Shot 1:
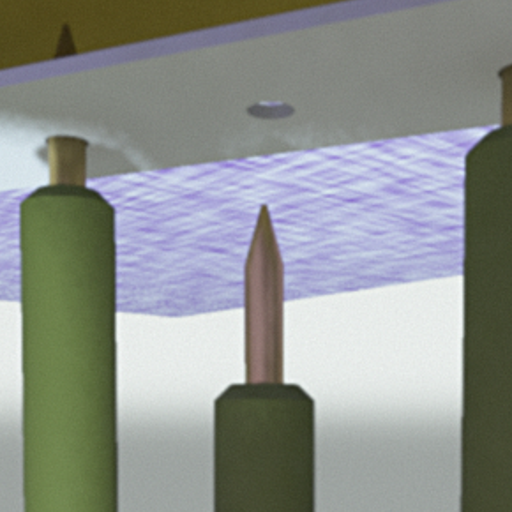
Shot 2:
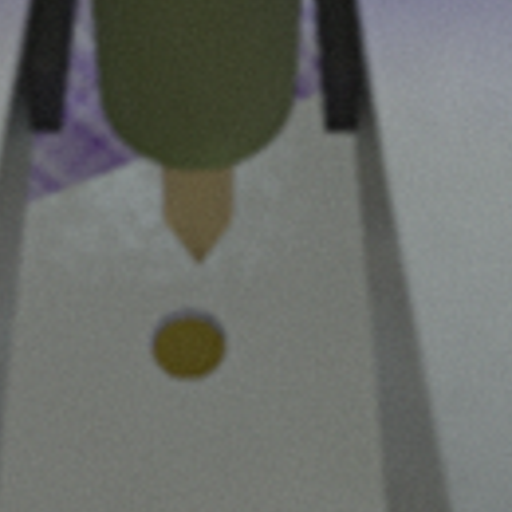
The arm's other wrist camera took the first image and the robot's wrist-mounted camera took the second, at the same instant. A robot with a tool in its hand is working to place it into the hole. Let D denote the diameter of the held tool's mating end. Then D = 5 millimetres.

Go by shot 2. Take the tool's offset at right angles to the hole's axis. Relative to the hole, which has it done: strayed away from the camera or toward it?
away
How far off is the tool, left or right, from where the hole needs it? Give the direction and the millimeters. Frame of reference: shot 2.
1 mm right
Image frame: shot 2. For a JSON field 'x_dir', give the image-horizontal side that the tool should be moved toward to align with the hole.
left
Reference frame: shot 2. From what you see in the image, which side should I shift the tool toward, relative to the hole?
The left
